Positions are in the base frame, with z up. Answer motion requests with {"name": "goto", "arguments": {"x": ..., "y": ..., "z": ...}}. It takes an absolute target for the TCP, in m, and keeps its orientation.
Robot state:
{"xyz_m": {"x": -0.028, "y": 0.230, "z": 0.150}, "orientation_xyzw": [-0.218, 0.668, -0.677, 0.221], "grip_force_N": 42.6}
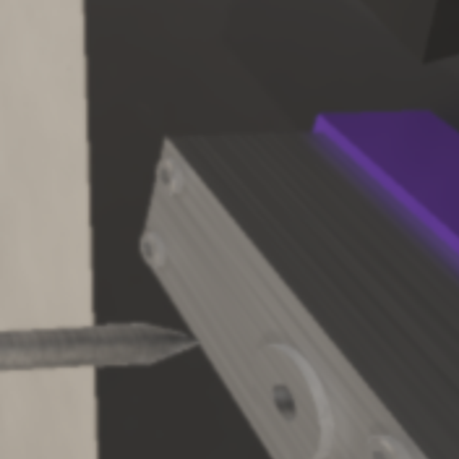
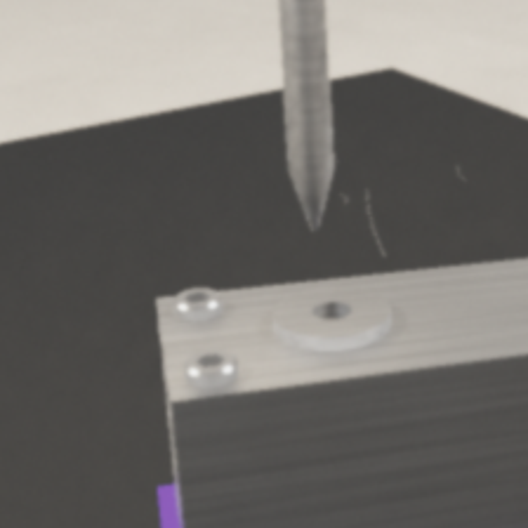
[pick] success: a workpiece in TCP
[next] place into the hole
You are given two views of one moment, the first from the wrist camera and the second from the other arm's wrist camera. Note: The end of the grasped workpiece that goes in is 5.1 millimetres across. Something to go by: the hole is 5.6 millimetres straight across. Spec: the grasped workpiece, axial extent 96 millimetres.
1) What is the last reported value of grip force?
42.6 N
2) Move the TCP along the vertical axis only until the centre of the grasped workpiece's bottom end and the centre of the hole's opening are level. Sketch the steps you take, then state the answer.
Now at {"x": -0.028, "y": 0.230, "z": 0.150}
Move by {"x": 0.000, "y": 0.000, "z": -0.021}
x: -0.028 + 0.000 = -0.028
y: 0.230 + 0.000 = 0.230
z: 0.150 - 0.021 = 0.129
Answer: {"name": "goto", "arguments": {"x": -0.028, "y": 0.230, "z": 0.129}}
